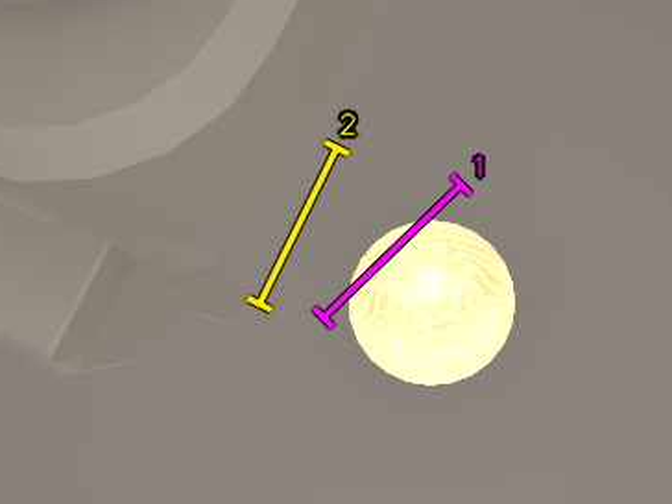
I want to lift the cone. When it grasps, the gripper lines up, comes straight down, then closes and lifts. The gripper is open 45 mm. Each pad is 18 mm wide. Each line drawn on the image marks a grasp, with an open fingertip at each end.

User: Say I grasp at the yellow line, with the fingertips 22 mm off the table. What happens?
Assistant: The fingers miss it, and close on air.
